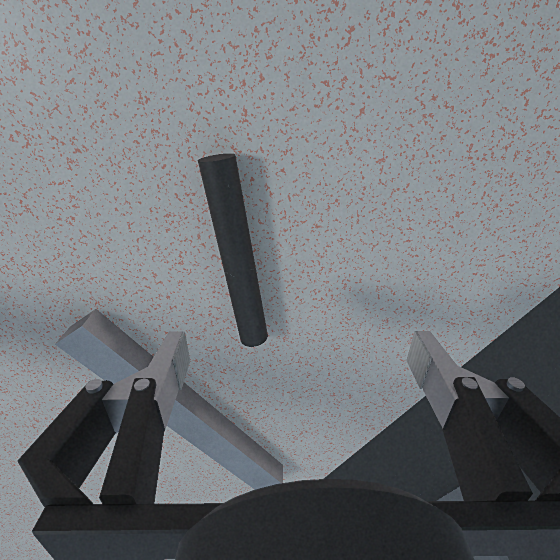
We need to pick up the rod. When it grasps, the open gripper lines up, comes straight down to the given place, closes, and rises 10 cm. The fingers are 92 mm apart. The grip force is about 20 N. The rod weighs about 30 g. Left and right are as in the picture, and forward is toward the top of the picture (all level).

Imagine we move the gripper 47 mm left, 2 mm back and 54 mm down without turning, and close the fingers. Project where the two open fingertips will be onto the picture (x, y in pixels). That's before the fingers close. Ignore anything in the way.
[126, 282] and [291, 282]

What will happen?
The fingers miss it, and close on air.

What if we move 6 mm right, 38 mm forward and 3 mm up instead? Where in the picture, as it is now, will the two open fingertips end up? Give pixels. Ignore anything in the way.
[188, 270] and [454, 270]

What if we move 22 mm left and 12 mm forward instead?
[125, 323] and [360, 322]

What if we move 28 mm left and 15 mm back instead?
[129, 373] and [340, 373]
